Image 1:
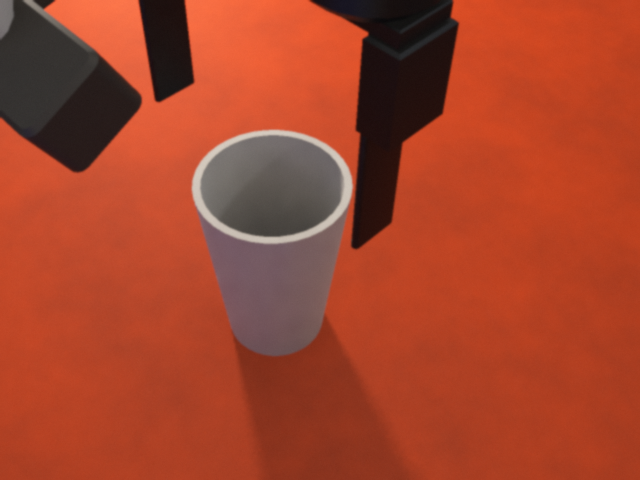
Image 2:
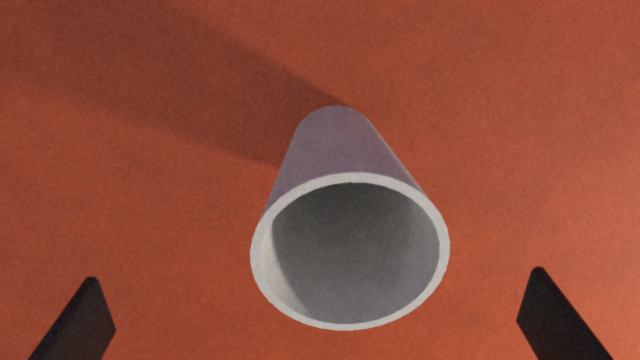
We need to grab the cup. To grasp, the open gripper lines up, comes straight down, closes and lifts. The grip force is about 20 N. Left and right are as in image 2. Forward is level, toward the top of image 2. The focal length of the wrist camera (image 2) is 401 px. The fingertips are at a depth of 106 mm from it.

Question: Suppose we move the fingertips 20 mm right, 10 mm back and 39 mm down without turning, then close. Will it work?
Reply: Yes

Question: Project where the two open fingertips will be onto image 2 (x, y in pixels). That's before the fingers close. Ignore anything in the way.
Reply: [219, 243] and [519, 237]

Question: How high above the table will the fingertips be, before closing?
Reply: 93 mm

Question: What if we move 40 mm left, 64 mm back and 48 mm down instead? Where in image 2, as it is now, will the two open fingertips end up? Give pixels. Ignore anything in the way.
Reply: [101, 330] and [348, 324]

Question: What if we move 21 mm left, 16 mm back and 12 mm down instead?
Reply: [68, 315] and [423, 306]

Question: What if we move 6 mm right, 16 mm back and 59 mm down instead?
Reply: [198, 225] and [462, 219]
